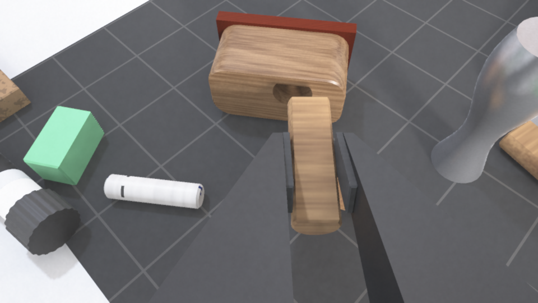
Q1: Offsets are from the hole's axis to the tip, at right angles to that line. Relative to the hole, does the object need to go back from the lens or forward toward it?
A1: Back from the lens, 11.0 mm.
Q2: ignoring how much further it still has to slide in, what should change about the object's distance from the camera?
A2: make it farther
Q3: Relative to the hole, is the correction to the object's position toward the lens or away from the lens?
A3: Away from the lens
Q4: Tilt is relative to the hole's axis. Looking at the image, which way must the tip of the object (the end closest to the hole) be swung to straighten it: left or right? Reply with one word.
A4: right
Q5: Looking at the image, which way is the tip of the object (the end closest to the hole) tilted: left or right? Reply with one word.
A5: left
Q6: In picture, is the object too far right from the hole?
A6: Yes
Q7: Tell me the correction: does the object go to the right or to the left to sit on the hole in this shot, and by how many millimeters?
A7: To the left, 7.2 millimeters
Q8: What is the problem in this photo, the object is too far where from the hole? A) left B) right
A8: B
